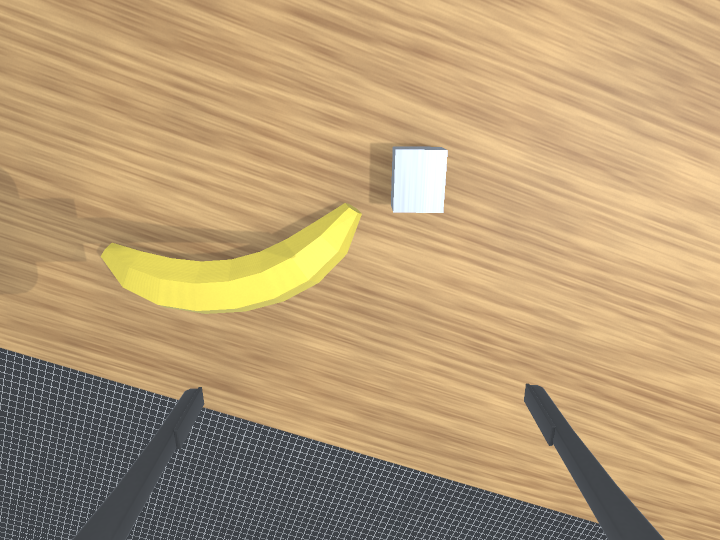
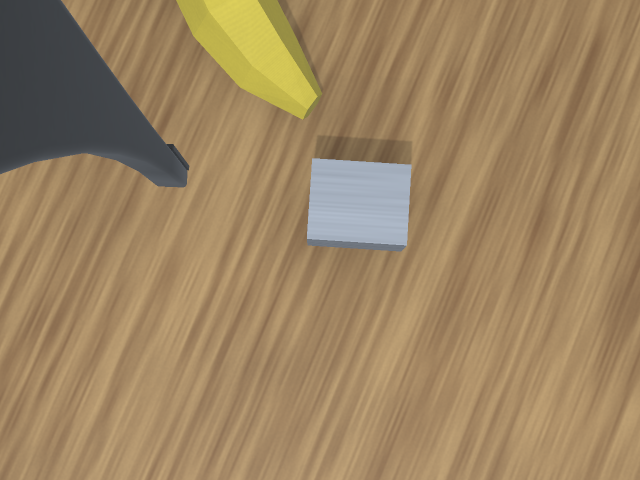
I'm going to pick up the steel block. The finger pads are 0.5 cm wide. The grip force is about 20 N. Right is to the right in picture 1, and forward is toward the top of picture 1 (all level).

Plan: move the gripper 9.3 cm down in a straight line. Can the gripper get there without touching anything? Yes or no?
Yes
